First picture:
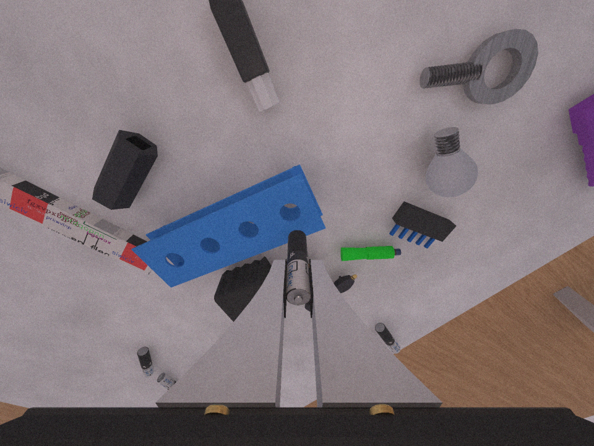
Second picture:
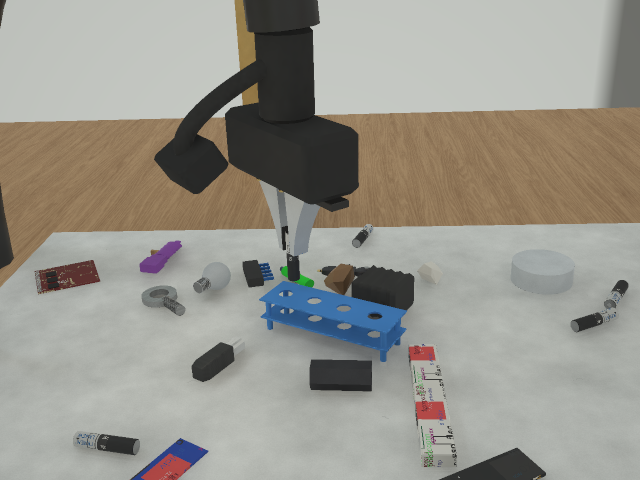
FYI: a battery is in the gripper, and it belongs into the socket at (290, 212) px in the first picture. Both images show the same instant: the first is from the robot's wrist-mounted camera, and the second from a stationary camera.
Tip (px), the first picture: (297, 237)
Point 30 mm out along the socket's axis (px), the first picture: (289, 243)
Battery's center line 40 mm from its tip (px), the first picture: (298, 290)
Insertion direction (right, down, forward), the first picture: [-0.01, -0.51, 0.86]
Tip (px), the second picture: (294, 278)
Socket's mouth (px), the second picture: (285, 293)
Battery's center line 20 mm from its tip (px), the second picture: (292, 257)
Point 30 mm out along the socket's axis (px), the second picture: (284, 261)
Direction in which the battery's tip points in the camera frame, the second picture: [0.03, 0.91, 0.40]
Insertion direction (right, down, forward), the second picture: [0.03, 0.91, 0.40]
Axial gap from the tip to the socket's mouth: 0.0085 m
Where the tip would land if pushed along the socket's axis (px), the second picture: (294, 287)
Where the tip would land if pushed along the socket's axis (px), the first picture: (296, 229)
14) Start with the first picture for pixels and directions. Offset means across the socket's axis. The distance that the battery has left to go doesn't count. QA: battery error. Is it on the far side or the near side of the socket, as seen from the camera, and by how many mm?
Far side, 11.3 mm
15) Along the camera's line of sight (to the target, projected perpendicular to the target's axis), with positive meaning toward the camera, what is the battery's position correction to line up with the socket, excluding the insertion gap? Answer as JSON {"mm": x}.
{"mm": 11.3}
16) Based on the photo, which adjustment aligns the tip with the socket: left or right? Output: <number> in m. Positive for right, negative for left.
-0.0040
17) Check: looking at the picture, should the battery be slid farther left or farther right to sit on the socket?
Farther left
